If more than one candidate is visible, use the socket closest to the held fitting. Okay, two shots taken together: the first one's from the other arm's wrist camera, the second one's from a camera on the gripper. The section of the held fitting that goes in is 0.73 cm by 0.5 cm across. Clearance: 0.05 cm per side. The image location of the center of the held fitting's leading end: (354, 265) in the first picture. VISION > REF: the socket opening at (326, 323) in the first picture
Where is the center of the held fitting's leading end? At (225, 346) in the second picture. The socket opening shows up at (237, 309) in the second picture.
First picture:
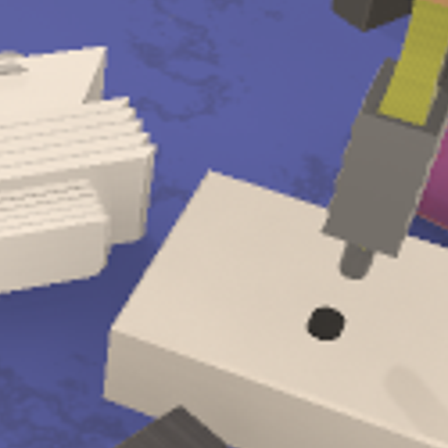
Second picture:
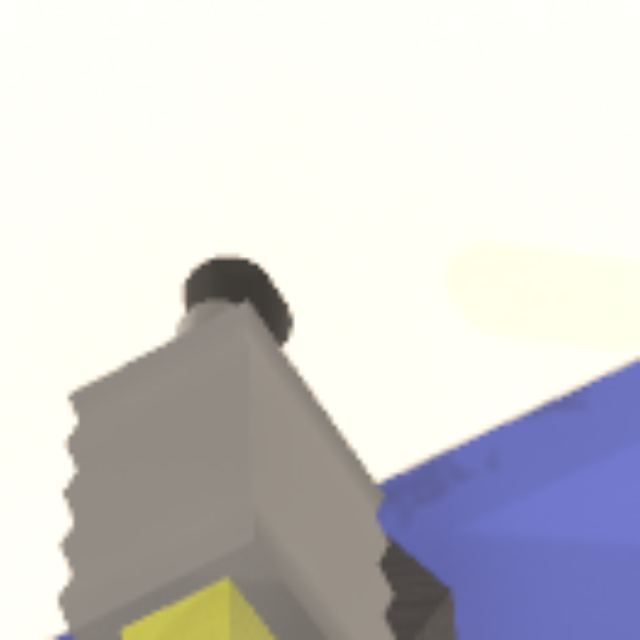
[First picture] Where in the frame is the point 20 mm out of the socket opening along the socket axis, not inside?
(353, 233)
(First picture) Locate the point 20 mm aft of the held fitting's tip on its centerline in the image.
(387, 168)
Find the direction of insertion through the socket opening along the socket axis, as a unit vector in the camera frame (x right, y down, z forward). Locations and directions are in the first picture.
[-0.05, 0.60, 0.80]
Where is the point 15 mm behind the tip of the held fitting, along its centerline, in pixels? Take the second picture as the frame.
(229, 486)
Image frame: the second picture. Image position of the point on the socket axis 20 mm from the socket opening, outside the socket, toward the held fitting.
(238, 484)
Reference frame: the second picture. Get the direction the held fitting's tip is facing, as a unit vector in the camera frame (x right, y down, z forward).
[-0.02, -0.63, 0.77]
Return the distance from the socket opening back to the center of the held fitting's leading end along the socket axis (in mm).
11
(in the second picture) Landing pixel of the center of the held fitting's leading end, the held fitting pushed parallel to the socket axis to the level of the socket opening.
(225, 256)
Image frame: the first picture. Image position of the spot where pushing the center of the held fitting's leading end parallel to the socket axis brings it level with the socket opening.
(340, 312)
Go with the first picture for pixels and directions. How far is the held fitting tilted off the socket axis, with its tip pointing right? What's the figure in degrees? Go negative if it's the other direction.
0
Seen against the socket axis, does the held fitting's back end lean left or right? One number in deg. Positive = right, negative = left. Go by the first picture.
0
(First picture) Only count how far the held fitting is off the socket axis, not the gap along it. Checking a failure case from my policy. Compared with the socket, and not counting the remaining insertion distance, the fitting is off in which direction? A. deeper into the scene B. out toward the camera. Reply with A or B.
A
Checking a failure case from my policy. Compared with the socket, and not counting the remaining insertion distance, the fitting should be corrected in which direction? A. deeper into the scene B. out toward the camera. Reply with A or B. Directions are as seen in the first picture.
B
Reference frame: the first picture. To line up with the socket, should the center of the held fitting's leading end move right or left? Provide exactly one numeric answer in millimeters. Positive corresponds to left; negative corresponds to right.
2
